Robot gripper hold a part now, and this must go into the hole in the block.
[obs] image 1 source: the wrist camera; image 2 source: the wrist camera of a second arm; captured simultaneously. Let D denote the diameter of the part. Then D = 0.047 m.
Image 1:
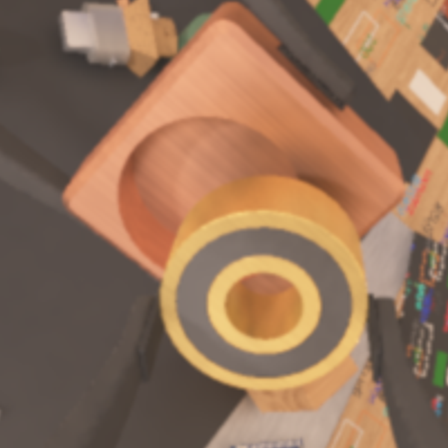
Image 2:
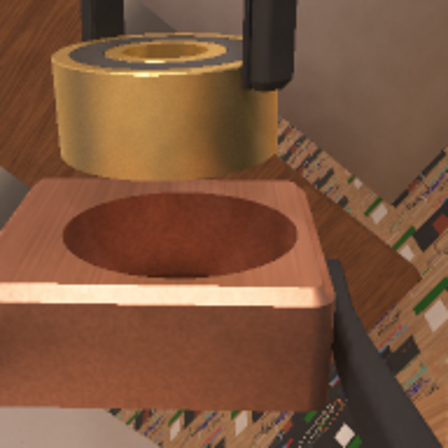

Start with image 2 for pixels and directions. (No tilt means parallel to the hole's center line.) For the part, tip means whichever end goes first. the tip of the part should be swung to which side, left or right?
left

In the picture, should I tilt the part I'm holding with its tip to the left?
Yes

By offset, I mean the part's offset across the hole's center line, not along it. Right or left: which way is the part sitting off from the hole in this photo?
left

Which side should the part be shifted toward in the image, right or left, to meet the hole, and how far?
Right, 2.2 mm

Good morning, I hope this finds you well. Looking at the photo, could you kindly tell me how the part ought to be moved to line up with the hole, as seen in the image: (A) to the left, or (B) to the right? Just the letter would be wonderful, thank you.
B

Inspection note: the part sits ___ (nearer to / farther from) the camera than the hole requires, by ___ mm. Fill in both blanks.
Farther from, 18.2 mm

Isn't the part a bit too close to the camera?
No

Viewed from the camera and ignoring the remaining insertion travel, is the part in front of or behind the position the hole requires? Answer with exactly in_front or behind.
behind
